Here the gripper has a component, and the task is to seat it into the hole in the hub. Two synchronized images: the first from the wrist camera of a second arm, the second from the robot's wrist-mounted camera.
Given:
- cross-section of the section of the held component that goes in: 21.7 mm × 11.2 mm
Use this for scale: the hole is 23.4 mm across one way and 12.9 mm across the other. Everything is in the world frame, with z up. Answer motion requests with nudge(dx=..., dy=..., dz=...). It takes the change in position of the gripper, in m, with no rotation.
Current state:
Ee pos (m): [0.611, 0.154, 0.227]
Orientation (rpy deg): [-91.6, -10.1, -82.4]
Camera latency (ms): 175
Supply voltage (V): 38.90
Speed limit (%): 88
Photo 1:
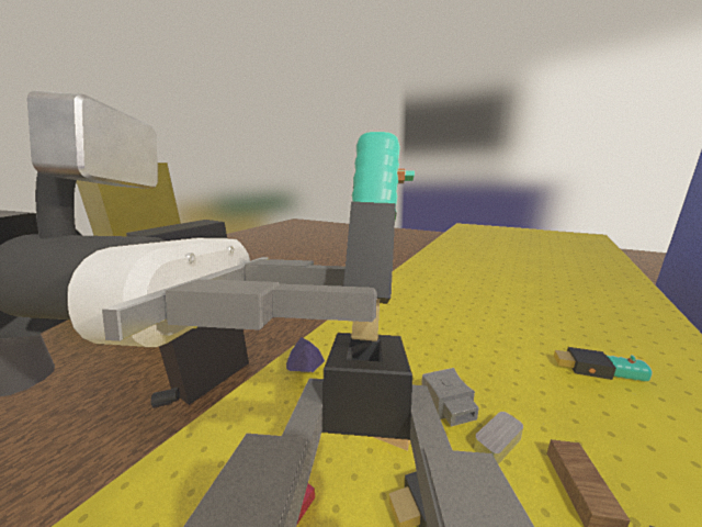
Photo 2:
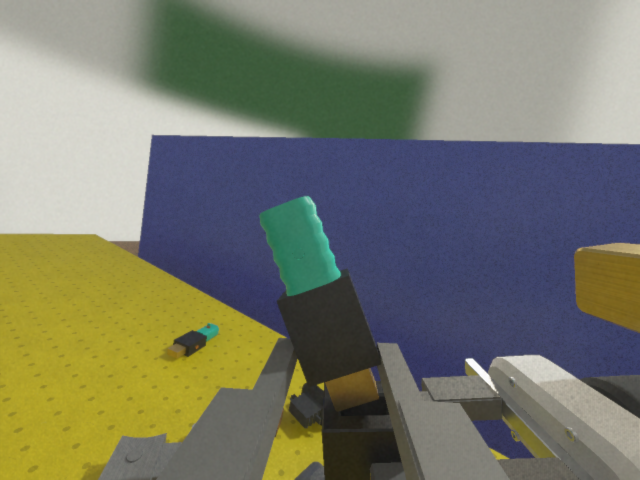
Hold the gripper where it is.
nudge(dx=0.000, dy=0.000, dz=0.000)
